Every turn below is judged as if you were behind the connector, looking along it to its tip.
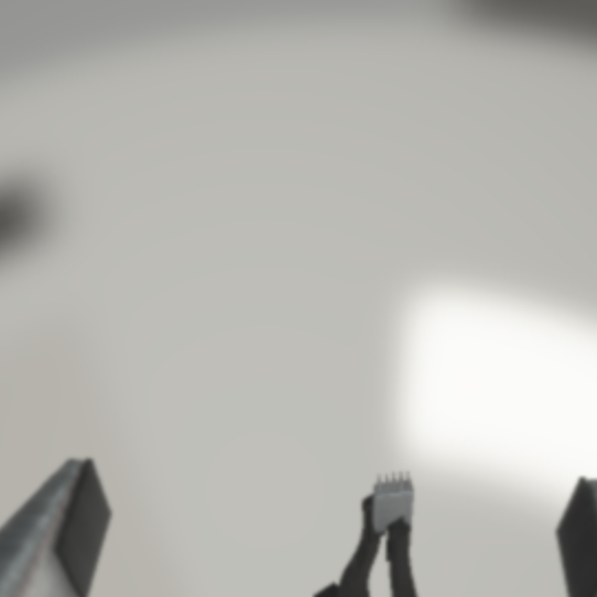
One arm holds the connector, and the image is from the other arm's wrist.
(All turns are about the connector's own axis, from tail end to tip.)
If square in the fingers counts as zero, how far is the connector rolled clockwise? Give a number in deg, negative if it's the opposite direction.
-30
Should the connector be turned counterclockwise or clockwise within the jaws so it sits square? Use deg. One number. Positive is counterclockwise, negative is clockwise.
-30
